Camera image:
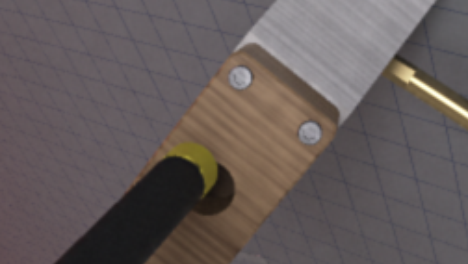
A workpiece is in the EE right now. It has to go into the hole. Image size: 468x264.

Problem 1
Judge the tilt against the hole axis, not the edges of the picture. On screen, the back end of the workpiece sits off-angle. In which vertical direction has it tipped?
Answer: Down
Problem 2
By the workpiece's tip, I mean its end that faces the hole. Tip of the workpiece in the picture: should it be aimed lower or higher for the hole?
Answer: lower
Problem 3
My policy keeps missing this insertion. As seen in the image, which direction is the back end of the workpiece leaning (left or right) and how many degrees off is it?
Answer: Left, 11 degrees
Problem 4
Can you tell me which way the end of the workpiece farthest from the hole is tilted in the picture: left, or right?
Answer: Left
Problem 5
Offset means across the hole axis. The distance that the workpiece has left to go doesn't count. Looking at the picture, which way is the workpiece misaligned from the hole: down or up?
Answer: Up
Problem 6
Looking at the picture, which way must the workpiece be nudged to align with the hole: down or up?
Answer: Down
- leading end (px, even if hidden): [193, 166]
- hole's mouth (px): [206, 188]
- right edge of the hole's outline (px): [235, 188]
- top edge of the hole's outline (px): [206, 160]
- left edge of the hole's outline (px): [178, 188]
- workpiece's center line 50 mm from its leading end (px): [111, 253]
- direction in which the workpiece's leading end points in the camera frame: [0.23, -0.49, 0.84]
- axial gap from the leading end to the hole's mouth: 3 mm
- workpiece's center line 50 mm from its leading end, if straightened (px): [150, 216]
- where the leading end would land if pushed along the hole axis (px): [194, 164]
